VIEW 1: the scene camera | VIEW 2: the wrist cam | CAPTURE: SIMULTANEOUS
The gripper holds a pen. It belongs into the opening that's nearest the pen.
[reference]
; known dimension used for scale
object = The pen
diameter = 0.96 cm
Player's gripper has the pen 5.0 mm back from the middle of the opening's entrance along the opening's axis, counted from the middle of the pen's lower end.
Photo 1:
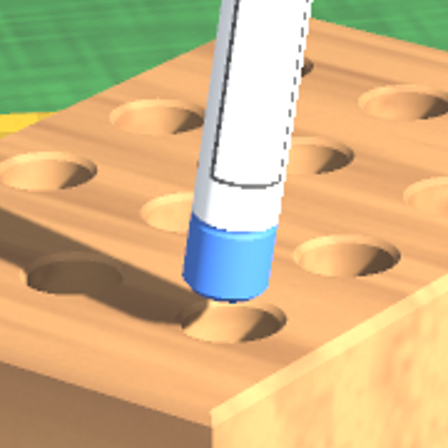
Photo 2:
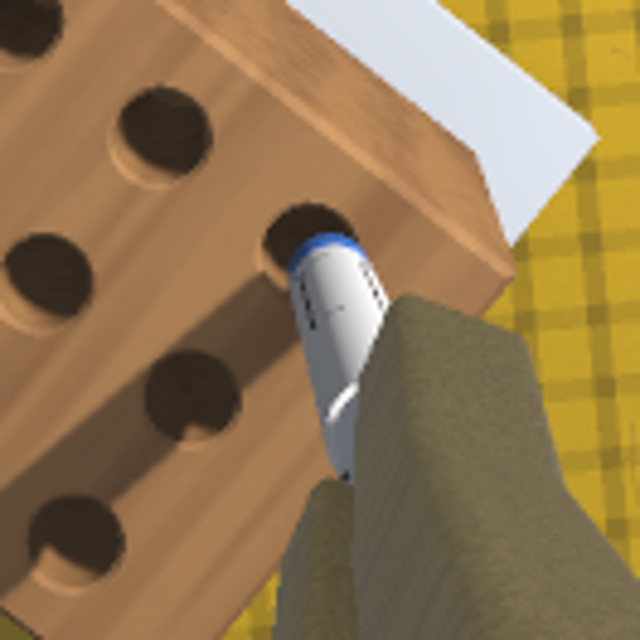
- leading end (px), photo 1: (224, 287)
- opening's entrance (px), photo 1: (230, 319)
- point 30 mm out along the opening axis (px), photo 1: (230, 65)
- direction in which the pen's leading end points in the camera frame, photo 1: [-0.15, 0.93, 0.34]
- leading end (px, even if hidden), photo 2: (328, 274)
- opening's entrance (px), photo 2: (307, 254)
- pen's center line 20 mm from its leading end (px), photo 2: (340, 308)
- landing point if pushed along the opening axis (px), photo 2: (328, 261)
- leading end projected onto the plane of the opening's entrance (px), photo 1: (224, 328)
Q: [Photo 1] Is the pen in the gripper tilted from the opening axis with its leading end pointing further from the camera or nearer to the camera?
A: further
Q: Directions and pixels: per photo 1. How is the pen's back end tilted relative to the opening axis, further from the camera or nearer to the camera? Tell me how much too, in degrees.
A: 2.6 degrees nearer
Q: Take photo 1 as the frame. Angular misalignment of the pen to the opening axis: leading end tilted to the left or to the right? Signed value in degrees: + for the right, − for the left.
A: -7.9
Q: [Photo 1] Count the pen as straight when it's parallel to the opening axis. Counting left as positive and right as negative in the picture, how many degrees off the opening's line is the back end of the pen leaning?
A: -7.9°
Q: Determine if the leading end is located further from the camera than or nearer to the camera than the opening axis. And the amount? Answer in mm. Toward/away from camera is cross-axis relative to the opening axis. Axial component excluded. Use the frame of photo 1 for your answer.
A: 2.5 mm nearer
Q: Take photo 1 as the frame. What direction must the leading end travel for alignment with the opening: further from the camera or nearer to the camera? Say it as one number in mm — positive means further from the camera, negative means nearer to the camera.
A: +2.5
